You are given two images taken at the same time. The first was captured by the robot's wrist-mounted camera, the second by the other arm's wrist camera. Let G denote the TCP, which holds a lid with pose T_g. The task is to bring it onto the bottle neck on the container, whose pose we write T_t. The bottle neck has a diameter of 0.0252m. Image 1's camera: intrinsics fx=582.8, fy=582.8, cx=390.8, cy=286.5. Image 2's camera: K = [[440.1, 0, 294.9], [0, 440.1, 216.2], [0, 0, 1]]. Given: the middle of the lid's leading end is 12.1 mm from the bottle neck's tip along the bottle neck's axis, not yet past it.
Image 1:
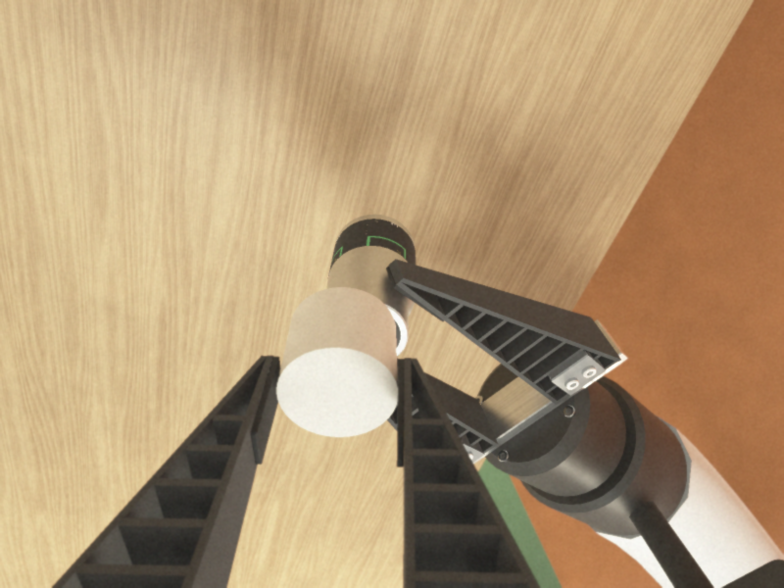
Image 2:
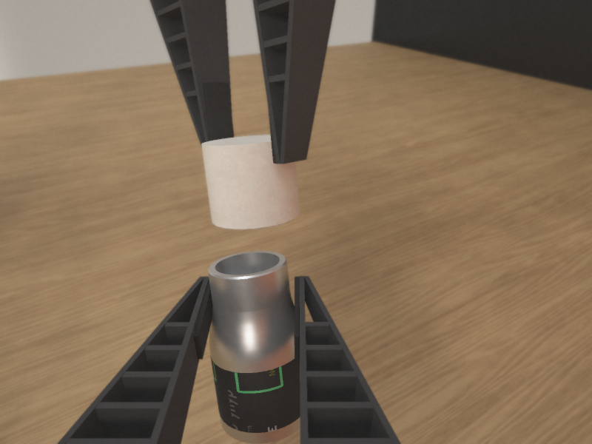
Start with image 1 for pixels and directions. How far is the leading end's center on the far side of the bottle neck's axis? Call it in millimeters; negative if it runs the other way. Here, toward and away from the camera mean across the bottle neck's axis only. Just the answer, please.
-9.9
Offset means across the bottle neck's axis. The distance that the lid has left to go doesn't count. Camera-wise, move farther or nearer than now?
Farther
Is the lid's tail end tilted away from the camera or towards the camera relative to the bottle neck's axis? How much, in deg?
1° away
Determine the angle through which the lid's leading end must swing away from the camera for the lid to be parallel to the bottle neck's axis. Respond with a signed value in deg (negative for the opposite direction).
+1
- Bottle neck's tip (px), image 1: (367, 335)
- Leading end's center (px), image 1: (343, 330)
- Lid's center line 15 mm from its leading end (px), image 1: (340, 365)
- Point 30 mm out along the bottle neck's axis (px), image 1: (361, 403)
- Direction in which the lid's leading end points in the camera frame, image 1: [-0.01, -0.55, 0.84]
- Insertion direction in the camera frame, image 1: [0.02, -0.53, 0.84]
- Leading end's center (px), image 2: (256, 216)
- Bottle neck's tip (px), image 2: (247, 262)
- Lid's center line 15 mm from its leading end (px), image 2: (251, 172)
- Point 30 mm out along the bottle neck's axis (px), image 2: (236, 169)
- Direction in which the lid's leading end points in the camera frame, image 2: [0.08, 0.96, 0.26]
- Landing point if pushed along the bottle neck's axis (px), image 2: (260, 250)
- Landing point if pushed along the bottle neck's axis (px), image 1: (347, 306)
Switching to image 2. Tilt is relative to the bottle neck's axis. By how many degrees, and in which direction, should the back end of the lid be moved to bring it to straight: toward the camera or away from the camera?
2°, away from the camera
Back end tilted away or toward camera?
toward
